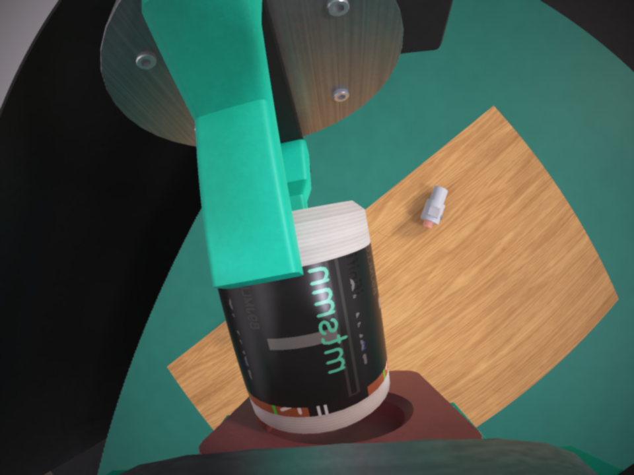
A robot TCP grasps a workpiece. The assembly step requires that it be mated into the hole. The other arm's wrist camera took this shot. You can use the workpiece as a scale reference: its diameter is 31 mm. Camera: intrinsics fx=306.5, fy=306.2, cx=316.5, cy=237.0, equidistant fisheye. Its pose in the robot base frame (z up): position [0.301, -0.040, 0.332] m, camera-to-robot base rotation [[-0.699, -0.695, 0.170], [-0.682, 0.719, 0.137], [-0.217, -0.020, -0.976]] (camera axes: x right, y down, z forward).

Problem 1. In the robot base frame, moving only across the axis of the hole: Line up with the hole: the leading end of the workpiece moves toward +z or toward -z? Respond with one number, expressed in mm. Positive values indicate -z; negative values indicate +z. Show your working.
Move to the right ≈ 2.8 mm, along [-0.66, -0.72, -0.21]
Move further from the camera ≈ 4.1 mm, along [0.01, 0.26, -0.96]
z: 2.8 × -0.21 + 4.1 × -0.96 = -4.5 mm
=> 4.5

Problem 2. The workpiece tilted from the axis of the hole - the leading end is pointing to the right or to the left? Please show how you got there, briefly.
Leading end at (321, 395)
20 mm back along its center line: (304, 315)
If it were straight, that would be at (317, 309)
The difference has a component of 12.2 px to the left
At about 4.7 px/mm, that's 12.2 / 4.7 = 2.6 mm
Its rear end leans asin(2.6 / 20) = 7° that way, so its leading end points to the right
=> right

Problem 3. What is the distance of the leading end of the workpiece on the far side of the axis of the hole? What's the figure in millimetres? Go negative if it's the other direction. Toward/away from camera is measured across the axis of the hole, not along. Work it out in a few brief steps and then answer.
Leading end at (321, 395), hole at (334, 410)
Gap along the axis ≈ 5.6 mm
Pushed straight in, it lands at (322, 417)
Its miss has a component of 6.0 px nearer to the camera
Scale that way ≈ 1.48 px/mm
Offset = 6.0 / 1.48 = 4.1 mm
=> -4.1

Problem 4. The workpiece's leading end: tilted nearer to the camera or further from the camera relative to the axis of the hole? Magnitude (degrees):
17 deg further

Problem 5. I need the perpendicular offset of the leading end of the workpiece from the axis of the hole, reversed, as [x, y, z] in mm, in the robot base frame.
[-1.8, -1.0, -4.5]

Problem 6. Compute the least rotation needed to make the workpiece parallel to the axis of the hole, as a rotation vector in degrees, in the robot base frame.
[11, 14, -4]
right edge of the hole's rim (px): (402, 403)
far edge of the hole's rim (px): (332, 390)
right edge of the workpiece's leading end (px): (380, 384)
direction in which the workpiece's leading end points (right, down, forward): [0.18, 0.98, 0.09]
